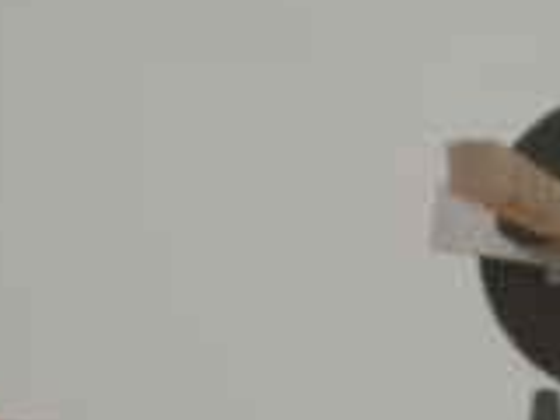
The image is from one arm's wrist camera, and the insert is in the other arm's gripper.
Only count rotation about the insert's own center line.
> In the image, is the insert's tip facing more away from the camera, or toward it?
Toward

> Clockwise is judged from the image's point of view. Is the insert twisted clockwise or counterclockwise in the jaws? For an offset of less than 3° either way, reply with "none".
Counterclockwise
